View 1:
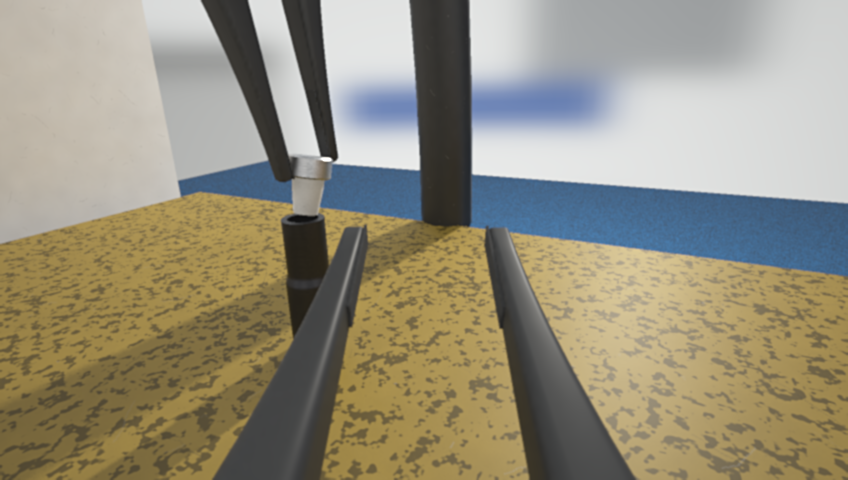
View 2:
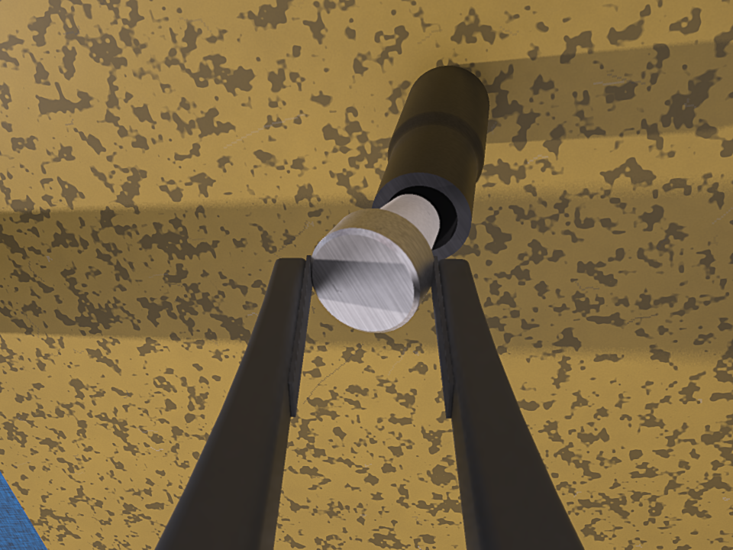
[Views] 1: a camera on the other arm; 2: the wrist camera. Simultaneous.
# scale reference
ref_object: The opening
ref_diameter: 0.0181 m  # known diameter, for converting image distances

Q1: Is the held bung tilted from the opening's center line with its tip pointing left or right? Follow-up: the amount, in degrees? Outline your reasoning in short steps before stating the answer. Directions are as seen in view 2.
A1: Tip at (412, 220)
30 mm back along its center line: (366, 278)
If it were straight, that would be at (395, 285)
The difference has a component of 29.6 px left
At about 4.77 px/mm, that's 29.6 / 4.77 = 6.2 mm
Its rear end leans asin(6.2 / 30) = 12° that way, so its tip points right
Answer: 12 degrees right
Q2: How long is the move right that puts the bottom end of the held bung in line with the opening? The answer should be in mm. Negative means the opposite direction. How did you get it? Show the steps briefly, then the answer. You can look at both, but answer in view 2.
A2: Tip at (412, 220), opening at (420, 219)
Gap along the axis ≈ 2.7 mm
Pushed straight in, it lands at (413, 215)
Its miss has a component of 7.7 px left
Scale that way ≈ 4.07 px/mm
Offset = 7.7 / 4.07 = 1.9 mm
Answer: 1.9
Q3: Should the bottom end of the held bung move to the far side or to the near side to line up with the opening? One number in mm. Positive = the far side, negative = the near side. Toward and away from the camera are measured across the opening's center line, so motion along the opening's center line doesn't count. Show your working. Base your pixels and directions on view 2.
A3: View 2: tip at (412, 220), opening at (420, 219)
View 1: tip at (305, 213), opening at (302, 218)
Let g be the gap along the axis, d the offset away from view 2's camera, and s the offset to the right in view 2
s ≈ -1.9 mm
In view 2 it looks 0.8 mm out along the axis: 0.46 g + 0.89 d + 0.01 s = 0.8
In view 1 it looks 2.7 mm out along the axis: 0.96 g + 0.25 d - 0.12 s = 2.7
Solving: g = 2.7 mm, d = -0.5 mm
Answer: 0.5
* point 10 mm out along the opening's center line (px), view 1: (300, 201)
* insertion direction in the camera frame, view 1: [0.02, 0.94, 0.33]
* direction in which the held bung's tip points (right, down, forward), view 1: [-0.13, 0.97, 0.19]
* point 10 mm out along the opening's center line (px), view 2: (415, 238)
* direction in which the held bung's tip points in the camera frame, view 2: [0.37, -0.47, 0.80]
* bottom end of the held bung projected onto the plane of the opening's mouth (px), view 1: (306, 217)
